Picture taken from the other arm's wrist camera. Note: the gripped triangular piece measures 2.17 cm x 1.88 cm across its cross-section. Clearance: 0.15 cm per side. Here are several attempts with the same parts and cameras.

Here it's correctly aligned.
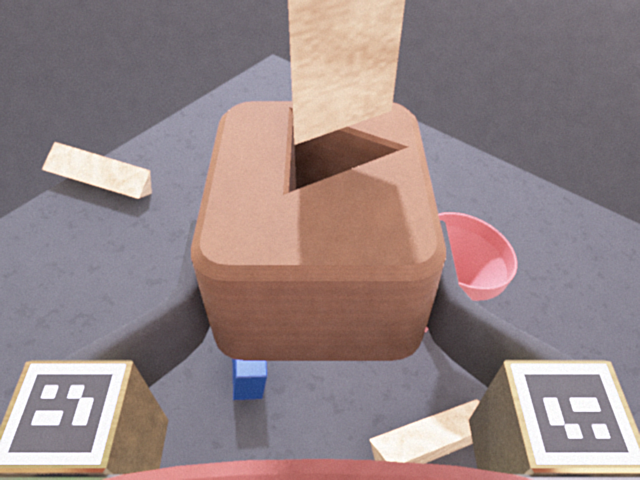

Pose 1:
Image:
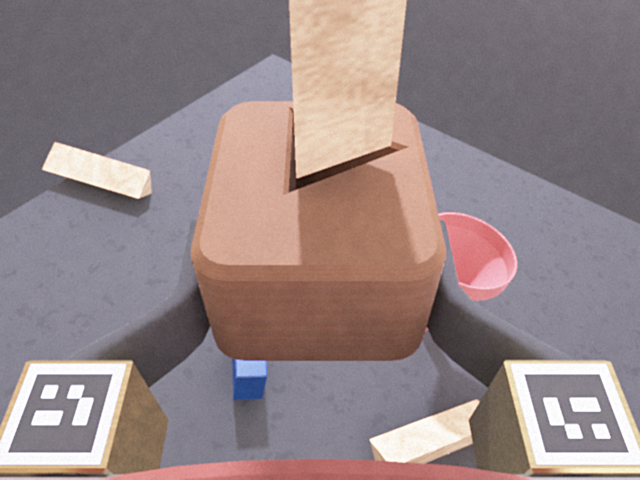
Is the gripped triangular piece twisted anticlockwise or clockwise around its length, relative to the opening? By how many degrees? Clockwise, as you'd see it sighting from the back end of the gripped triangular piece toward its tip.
Anticlockwise, 1 degree

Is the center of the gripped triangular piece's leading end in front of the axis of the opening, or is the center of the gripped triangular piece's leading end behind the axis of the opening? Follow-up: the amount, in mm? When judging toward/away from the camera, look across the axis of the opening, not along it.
In front, 4.2 mm

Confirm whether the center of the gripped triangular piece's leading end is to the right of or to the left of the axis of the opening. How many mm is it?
Right, 0.2 mm

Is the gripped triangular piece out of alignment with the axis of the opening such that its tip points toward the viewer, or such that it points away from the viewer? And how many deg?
Toward, 5 degrees

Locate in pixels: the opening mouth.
(327, 146)

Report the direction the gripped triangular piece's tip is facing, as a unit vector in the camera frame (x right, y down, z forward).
[0.00, 0.74, 0.67]

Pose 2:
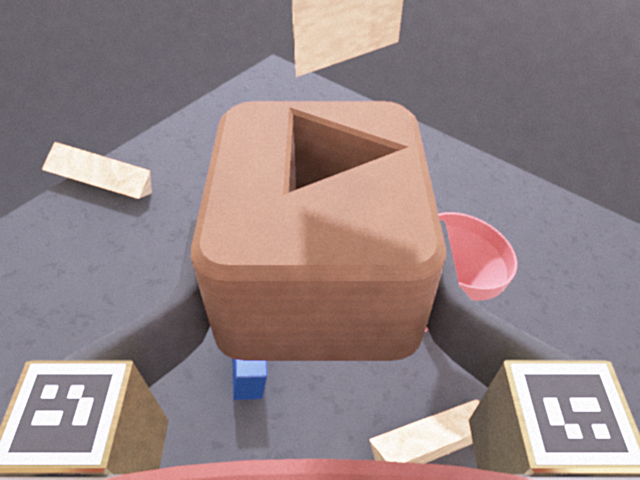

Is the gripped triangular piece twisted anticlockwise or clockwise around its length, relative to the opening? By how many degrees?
Anticlockwise, 3 degrees

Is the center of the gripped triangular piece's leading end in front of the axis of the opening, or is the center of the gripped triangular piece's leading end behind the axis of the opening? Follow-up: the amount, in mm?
Behind, 1.4 mm

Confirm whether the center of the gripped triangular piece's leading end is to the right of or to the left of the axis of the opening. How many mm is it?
0.0 mm

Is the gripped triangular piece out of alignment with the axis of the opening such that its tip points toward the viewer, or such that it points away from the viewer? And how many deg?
Away, 1 degree

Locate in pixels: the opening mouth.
(327, 146)

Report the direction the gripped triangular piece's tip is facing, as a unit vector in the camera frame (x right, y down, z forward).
[0.00, 0.67, 0.74]

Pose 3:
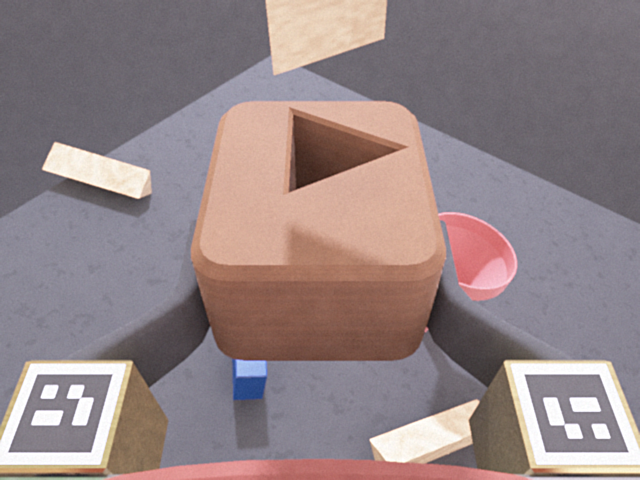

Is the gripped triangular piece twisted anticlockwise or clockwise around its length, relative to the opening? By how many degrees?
0 degrees

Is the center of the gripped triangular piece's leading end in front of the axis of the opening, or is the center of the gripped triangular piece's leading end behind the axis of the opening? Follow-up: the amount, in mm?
In front, 0.2 mm

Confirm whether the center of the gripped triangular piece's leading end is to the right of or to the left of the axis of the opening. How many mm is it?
Left, 2.9 mm

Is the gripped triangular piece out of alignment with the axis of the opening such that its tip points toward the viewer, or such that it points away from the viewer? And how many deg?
Away, 2 degrees

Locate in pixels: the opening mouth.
(327, 146)

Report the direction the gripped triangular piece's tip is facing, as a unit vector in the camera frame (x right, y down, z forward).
[0.03, 0.64, 0.77]

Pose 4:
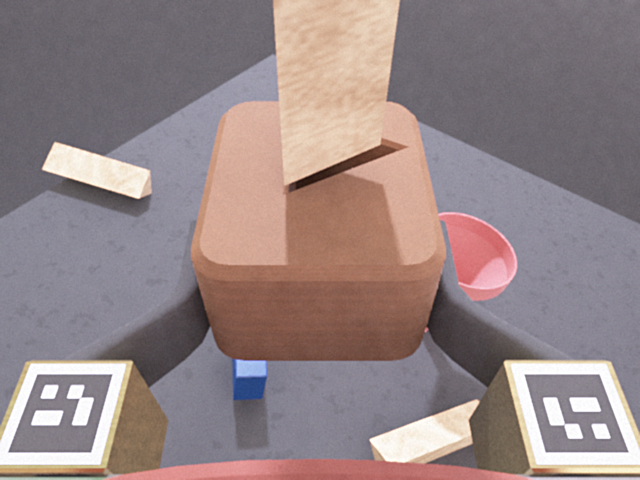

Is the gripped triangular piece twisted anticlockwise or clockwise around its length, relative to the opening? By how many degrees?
Anticlockwise, 2 degrees

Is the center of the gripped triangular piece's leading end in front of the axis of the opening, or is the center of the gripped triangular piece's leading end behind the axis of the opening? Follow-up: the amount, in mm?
In front, 5.9 mm

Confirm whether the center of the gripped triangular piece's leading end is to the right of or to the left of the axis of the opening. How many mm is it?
Left, 2.2 mm

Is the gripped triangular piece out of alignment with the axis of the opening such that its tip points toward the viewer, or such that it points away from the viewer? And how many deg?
Away, 3 degrees

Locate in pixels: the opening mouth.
(327, 146)

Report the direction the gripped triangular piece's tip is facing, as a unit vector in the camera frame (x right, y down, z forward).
[-0.01, 0.63, 0.78]

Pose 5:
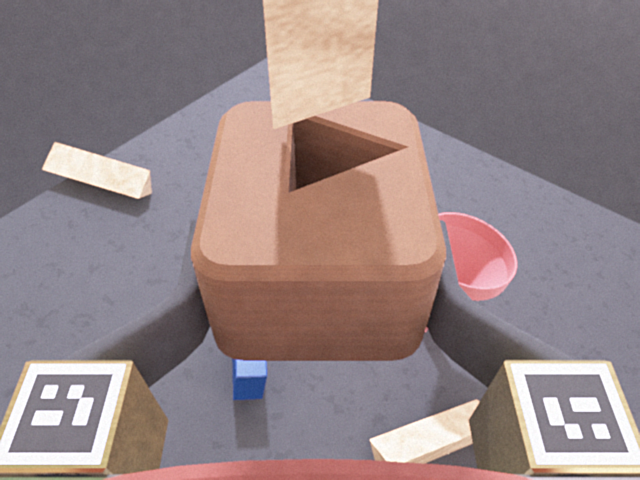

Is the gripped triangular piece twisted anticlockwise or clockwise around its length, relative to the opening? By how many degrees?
0 degrees

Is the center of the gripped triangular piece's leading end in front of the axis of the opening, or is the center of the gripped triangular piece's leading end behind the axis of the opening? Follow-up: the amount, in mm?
Behind, 3.7 mm

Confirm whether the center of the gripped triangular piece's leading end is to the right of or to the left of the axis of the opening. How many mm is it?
Left, 4.1 mm

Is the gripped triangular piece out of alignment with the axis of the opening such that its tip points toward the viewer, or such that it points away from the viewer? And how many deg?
0 degrees

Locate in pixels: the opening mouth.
(327, 146)

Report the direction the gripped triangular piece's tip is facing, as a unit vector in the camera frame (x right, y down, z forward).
[0.00, 0.67, 0.74]

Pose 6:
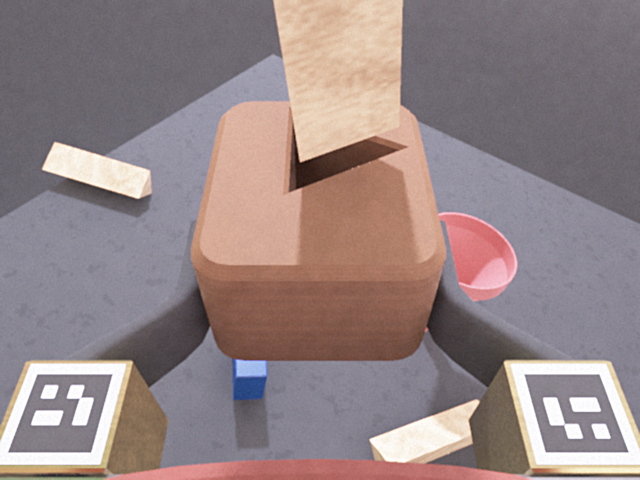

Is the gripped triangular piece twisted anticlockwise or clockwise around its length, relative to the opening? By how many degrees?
Clockwise, 7 degrees

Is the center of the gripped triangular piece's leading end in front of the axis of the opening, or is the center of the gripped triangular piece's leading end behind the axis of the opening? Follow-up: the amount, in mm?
Behind, 1.1 mm

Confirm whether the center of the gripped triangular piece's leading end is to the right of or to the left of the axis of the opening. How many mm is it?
Right, 2.0 mm

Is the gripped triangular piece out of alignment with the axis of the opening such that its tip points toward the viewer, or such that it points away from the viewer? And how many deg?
Away, 2 degrees

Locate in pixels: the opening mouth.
(327, 146)

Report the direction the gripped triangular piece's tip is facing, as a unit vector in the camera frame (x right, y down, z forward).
[0.10, 0.65, 0.75]

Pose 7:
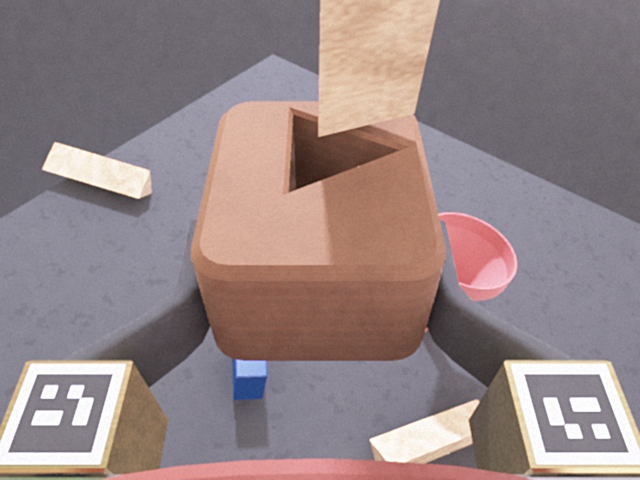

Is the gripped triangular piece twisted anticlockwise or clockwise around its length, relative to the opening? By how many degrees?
Clockwise, 11 degrees

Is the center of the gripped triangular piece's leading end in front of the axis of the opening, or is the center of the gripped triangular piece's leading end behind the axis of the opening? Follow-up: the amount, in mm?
Behind, 9.4 mm

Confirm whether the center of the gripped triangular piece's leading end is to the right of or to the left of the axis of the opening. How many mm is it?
Right, 5.8 mm

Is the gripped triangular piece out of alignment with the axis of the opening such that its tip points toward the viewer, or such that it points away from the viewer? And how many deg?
Away, 9 degrees

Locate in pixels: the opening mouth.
(327, 146)

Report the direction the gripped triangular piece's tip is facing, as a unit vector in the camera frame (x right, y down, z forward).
[-0.01, 0.55, 0.84]
